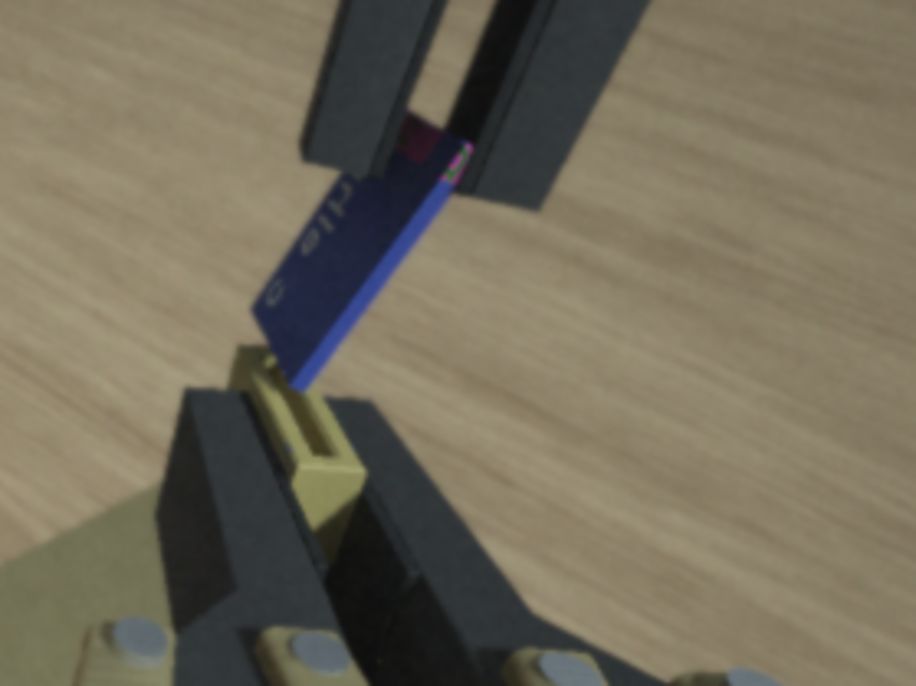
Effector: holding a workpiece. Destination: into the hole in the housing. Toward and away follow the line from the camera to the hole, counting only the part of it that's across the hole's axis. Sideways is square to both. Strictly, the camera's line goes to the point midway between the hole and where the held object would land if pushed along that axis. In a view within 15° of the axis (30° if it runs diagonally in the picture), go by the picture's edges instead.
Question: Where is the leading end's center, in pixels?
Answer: (273, 348)
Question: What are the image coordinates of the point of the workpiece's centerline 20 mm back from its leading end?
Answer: (367, 214)
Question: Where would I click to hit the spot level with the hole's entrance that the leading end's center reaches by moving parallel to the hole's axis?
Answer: (271, 355)
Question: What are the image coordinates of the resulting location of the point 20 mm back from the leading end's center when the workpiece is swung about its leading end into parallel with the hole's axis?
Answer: (314, 203)
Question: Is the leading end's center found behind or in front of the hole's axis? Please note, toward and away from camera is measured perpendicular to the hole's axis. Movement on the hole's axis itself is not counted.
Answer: behind
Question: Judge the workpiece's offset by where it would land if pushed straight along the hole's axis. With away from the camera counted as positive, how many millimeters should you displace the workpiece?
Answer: -10.7 mm
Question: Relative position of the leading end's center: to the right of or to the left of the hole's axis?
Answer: left
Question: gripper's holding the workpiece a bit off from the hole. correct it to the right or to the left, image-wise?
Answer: to the right
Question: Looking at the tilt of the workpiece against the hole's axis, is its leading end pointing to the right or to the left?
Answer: left
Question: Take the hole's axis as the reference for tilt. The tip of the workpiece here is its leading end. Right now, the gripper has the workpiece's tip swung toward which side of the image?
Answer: Left
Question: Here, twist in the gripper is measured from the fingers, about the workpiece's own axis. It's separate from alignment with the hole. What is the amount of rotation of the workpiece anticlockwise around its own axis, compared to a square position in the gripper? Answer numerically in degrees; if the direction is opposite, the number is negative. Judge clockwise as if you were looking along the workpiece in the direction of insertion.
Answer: 15
